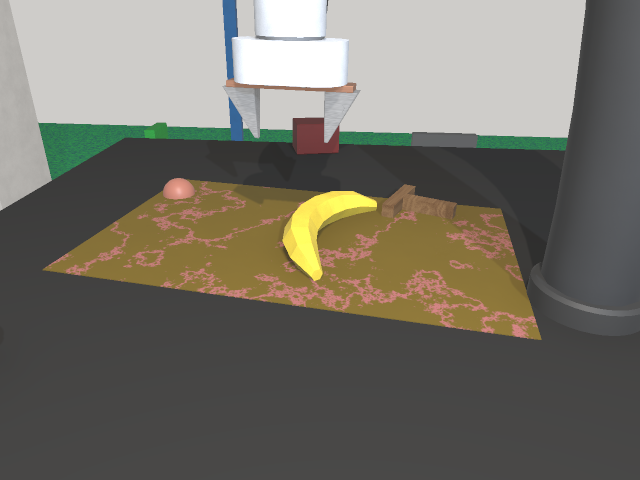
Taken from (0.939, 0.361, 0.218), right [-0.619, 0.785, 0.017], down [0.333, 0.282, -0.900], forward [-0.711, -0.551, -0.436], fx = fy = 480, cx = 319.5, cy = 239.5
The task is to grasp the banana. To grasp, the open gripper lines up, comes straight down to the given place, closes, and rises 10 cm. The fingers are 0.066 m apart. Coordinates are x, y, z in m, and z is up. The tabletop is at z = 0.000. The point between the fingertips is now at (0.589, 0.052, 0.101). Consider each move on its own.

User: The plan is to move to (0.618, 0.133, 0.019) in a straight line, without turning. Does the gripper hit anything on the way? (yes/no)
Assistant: yes

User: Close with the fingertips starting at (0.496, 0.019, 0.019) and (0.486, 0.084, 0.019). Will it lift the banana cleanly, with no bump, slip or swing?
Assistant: No
